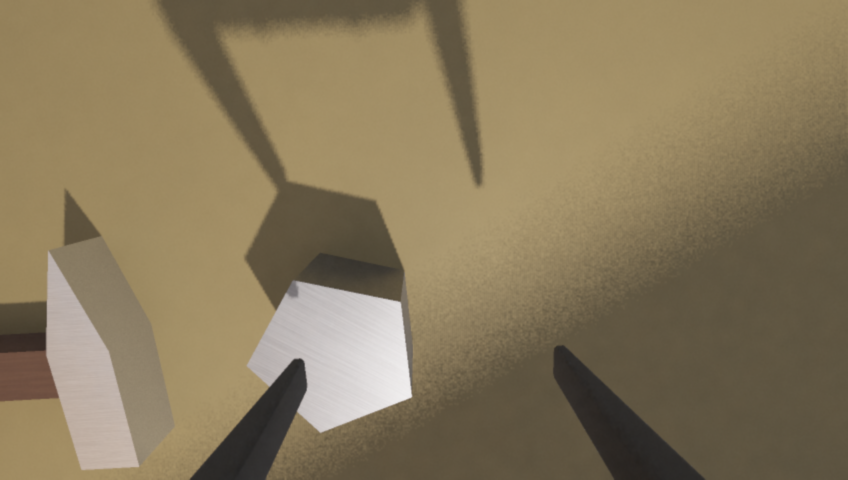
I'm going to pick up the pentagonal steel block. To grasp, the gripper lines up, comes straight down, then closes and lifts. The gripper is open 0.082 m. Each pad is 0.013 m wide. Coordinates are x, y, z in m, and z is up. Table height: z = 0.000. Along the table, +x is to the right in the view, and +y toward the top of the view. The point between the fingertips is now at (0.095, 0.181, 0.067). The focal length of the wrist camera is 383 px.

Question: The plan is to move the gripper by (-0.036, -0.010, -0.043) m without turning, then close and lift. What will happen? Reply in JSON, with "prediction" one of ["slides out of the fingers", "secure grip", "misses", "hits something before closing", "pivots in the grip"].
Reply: {"prediction": "secure grip"}
